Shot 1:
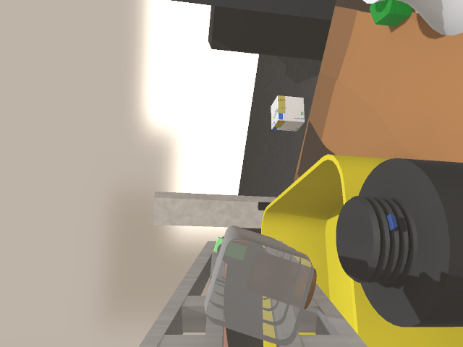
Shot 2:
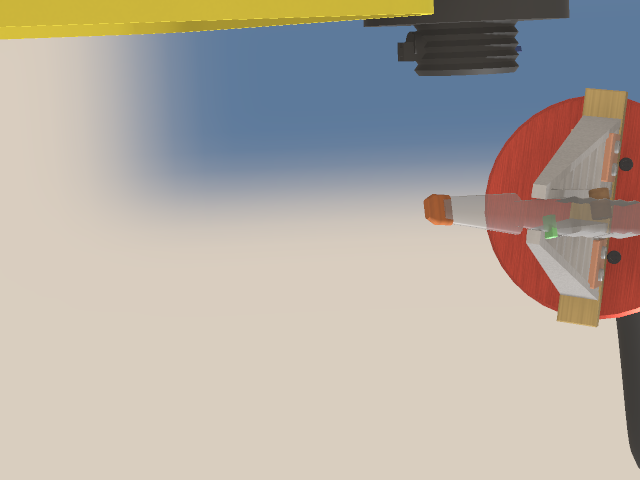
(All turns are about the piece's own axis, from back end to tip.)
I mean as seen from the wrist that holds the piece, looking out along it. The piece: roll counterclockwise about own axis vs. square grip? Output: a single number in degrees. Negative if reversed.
-18

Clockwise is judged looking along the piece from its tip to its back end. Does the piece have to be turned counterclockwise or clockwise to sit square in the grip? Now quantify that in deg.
18° clockwise

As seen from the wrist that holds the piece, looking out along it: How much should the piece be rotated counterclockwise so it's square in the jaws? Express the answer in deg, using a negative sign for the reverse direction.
18
